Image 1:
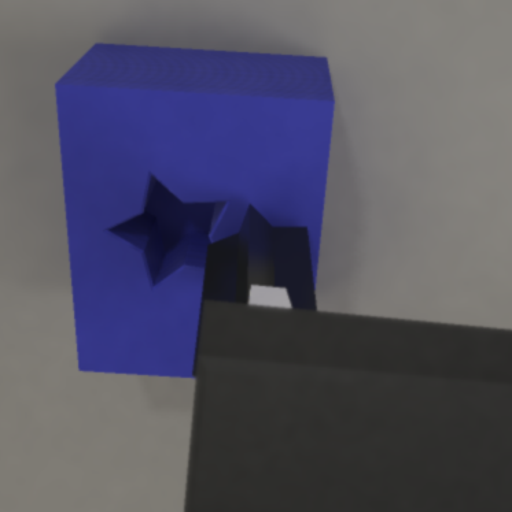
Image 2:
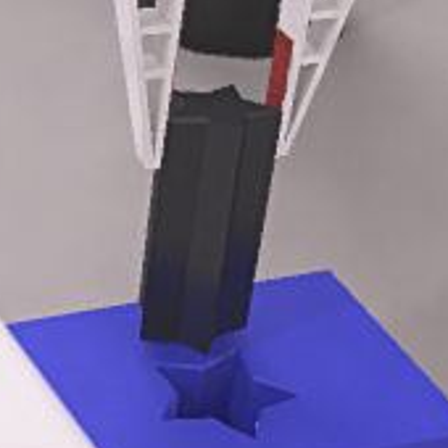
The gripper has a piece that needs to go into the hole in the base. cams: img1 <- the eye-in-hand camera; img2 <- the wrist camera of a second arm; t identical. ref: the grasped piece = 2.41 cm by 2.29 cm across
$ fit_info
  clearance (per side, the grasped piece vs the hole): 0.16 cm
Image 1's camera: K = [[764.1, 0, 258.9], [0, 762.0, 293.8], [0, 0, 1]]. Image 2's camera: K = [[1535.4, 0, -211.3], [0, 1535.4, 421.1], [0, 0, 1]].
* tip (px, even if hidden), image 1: [260, 248]
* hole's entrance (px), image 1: [172, 235]
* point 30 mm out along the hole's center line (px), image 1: [153, 298]
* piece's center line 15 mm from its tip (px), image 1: [260, 280]
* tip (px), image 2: [186, 327]
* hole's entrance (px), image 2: [221, 391]
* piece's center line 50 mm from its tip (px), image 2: [216, 114]
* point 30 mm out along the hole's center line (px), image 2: [241, 269]
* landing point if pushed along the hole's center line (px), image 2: [185, 333]
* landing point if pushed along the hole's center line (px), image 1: [260, 245]

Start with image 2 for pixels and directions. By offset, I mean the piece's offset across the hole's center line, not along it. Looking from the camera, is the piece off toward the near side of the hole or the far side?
Far side

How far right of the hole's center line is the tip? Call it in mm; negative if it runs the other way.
-9.2

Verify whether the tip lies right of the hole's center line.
no

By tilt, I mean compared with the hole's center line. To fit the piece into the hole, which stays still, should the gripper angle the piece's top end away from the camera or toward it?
Angle the top end 3 degrees toward the camera.

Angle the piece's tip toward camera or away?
away

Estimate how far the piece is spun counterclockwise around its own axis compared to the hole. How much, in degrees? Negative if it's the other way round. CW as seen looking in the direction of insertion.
-4

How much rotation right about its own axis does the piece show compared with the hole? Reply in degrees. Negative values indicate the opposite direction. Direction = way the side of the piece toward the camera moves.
-4

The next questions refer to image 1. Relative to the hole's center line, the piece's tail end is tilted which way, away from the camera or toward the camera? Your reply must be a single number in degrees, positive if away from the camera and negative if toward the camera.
1
